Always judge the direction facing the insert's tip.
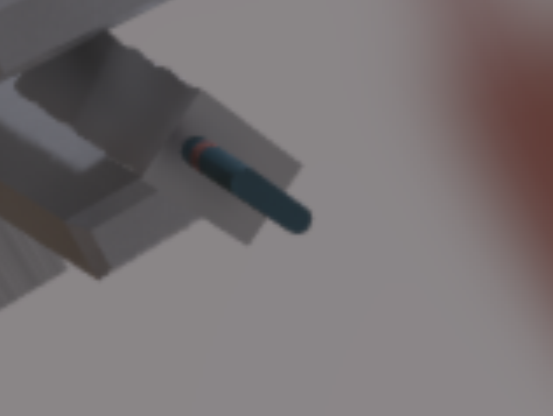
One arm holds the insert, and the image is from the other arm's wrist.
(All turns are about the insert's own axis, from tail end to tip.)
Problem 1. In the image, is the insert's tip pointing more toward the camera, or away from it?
Toward
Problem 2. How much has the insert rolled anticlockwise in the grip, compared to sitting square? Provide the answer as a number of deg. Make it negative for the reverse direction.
30
